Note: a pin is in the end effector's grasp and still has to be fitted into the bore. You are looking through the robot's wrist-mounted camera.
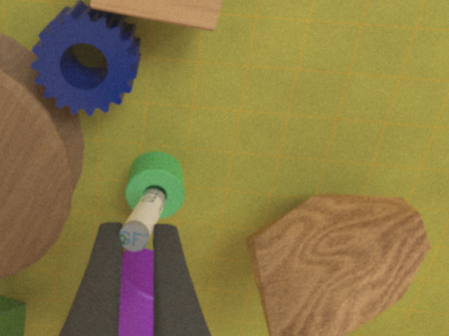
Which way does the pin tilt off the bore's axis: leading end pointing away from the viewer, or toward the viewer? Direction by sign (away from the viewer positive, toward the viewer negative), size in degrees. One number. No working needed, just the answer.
15
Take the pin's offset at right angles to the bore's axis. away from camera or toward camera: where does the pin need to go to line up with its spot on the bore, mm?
away from camera, 5.4 mm
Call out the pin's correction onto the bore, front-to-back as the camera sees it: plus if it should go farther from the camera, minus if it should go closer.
+5.4 mm
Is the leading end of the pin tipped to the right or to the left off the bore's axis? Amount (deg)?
right, 9°
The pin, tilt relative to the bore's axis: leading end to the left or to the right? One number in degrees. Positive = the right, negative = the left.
9
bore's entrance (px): (154, 195)
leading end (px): (154, 199)
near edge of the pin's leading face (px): (155, 188)
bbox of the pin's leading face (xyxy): [142, 188, 165, 211]
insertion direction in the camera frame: [0.09, -0.43, 0.90]
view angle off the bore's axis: 34°
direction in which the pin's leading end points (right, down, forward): [0.24, -0.17, 0.96]
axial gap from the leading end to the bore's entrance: 10.5 mm
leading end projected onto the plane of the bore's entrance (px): (155, 181)
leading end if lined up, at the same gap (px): (153, 214)
